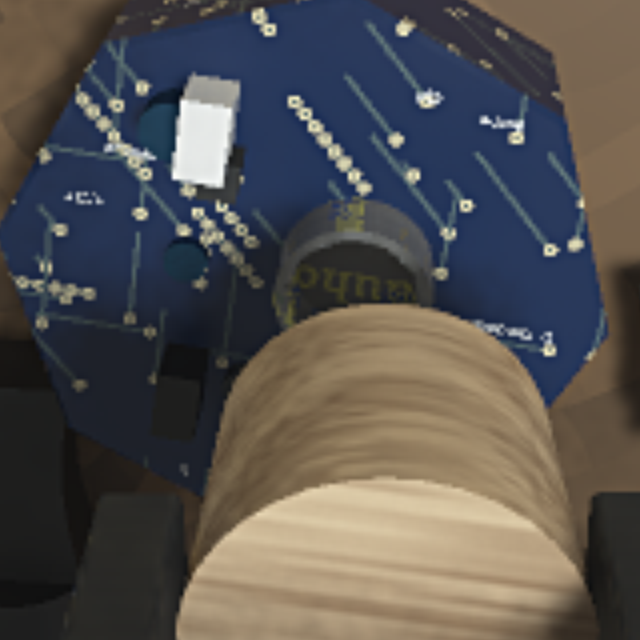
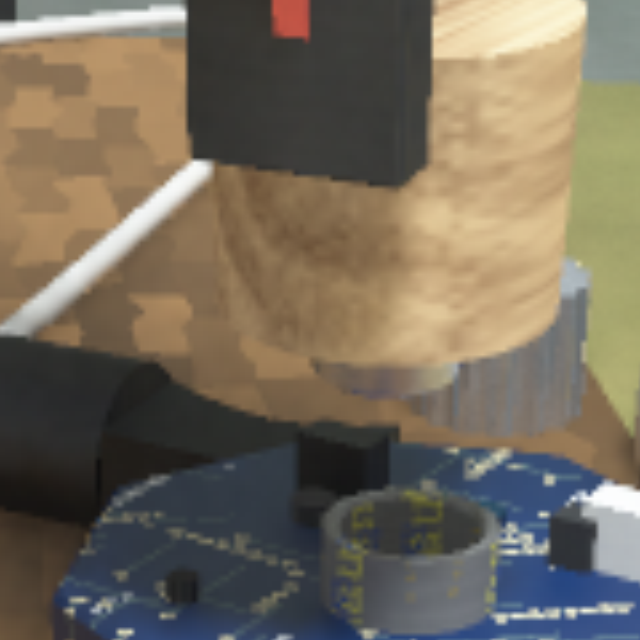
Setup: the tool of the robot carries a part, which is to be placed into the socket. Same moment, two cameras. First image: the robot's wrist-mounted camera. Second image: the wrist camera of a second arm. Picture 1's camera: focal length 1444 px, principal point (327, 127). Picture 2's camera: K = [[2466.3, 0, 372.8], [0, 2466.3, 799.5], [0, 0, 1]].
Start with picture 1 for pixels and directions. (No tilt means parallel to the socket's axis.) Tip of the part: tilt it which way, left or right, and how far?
2° to the right

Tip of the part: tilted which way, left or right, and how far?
2° to the left
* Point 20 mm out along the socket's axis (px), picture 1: (343, 393)
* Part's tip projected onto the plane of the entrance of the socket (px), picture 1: (389, 316)
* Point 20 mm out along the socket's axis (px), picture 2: (419, 349)
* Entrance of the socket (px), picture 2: (411, 524)
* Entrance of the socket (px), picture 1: (353, 301)
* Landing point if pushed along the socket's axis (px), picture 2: (379, 536)
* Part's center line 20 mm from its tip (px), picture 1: (385, 522)
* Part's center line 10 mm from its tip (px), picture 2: (388, 277)
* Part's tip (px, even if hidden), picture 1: (384, 405)
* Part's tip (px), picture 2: (386, 369)

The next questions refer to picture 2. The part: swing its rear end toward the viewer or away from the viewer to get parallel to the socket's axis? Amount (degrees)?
2 deg away
